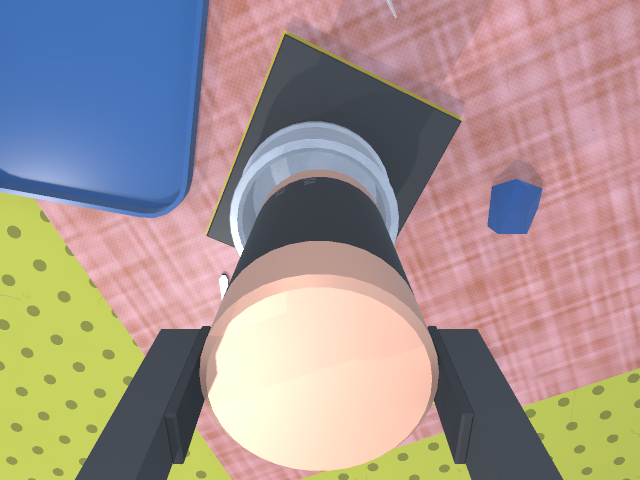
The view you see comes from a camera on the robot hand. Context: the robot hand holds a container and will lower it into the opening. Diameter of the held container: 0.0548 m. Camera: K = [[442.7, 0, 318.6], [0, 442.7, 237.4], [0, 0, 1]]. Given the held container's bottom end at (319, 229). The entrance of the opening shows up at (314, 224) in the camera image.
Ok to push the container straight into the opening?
Yes. It's lined up and straight, so slide it straight in.
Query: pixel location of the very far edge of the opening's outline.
(313, 288)
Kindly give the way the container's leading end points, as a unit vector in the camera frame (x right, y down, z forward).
[0.00, -0.36, 0.93]
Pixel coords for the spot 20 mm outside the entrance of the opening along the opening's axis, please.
(313, 241)
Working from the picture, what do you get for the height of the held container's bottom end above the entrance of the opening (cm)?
0.0 cm
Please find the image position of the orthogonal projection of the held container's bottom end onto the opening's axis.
(314, 224)
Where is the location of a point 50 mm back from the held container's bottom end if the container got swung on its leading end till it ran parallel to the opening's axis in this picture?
(319, 280)
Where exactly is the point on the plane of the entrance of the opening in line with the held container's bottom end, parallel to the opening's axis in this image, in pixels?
(319, 229)
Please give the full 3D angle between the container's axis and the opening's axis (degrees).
0°
